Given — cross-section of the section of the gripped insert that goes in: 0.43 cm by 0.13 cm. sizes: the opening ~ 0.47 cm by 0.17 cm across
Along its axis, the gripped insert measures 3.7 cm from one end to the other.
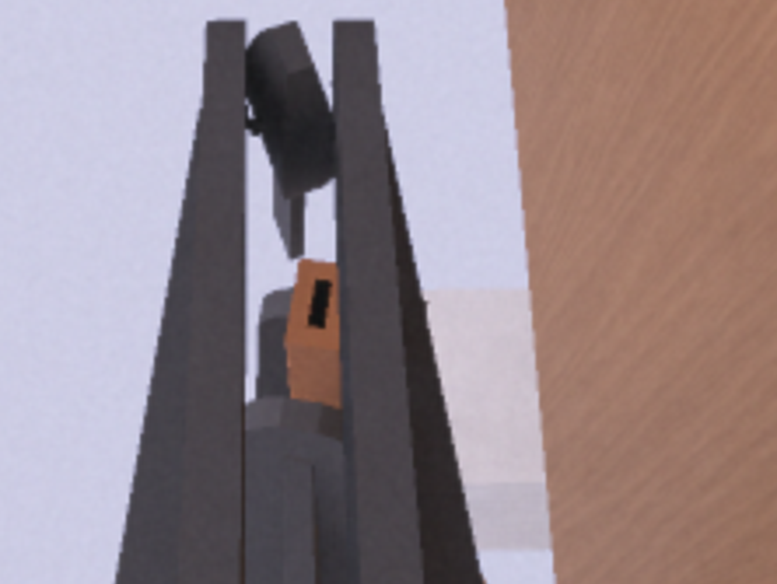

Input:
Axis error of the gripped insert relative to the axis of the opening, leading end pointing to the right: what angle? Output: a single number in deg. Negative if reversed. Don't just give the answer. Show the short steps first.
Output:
Leading end at (288, 240)
30 mm back along its center line: (291, 90)
If it were straight, that would be at (276, 92)
The difference has a component of 14.4 px to the right
At about 13.07 px/mm, that's 14.4 / 13.07 = 1.1 mm
Its tail end leans asin(1.1 / 30) = 2° that way, so its leading end points to the left
=> -2
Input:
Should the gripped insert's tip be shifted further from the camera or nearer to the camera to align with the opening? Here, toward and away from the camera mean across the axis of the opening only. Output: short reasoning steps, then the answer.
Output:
Leading end at (288, 240), opening at (319, 303)
Gap along the axis ≈ 11.8 mm
Pushed straight in, it lands at (292, 287)
Its miss has a component of 18.1 px further from the camera
Scale that way ≈ 10.36 px/mm
Offset = 18.1 / 10.36 = 1.7 mm
=> nearer
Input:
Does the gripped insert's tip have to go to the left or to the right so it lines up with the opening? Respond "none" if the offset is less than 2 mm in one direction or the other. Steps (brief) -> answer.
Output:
Leading end at (288, 240), opening at (319, 303)
Gap along the axis ≈ 11.8 mm
Pushed straight in, it lands at (292, 287)
Its miss has a component of 26.6 px to the left
Scale that way ≈ 10.66 px/mm
Offset = 26.6 / 10.66 = 2.5 mm
=> right
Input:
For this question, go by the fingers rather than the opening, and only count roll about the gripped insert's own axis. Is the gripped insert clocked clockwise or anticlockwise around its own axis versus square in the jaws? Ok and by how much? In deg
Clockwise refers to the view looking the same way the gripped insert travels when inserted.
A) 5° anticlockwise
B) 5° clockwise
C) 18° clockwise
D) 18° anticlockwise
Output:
D
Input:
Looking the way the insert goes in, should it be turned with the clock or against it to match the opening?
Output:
With it
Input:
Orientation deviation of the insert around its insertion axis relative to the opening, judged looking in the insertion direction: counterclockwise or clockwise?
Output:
counterclockwise
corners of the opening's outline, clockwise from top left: (315, 278), (332, 281), (324, 329), (307, 326)
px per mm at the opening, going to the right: 10.7
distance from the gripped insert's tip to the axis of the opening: 3.0 mm
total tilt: 2°
